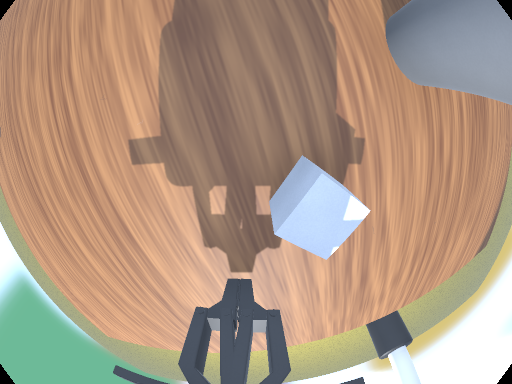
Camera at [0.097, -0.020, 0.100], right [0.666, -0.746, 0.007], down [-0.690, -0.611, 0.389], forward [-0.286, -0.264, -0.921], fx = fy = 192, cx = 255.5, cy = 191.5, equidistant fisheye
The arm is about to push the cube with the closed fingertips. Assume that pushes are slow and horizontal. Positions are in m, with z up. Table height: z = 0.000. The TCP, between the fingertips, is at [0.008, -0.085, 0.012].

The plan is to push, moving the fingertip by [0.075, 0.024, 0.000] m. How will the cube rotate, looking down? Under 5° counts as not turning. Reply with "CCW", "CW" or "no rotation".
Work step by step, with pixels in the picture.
The push goes from [240, 286] to [296, 191].
In the picture, it goes mostly up.
The center of mass is at [315, 206]. Projected to the push's height, it's at [313, 202].
The push's line passes left of the center of mass.
Pushing up, left of the center of mass, turns it clockwise.
Answer: CW

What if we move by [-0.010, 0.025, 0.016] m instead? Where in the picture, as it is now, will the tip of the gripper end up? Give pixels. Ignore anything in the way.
[197, 293]

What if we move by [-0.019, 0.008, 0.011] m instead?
[214, 304]
